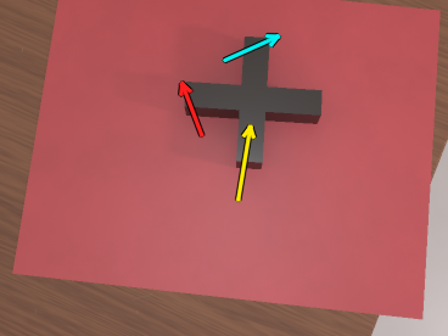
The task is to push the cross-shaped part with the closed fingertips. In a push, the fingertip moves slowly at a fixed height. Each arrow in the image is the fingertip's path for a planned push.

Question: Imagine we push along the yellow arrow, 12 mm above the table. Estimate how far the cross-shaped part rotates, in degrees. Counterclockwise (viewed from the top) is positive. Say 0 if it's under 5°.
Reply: 0

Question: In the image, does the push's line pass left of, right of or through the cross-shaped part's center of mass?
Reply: Through it

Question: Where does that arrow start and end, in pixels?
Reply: From [238, 199] to [250, 126]
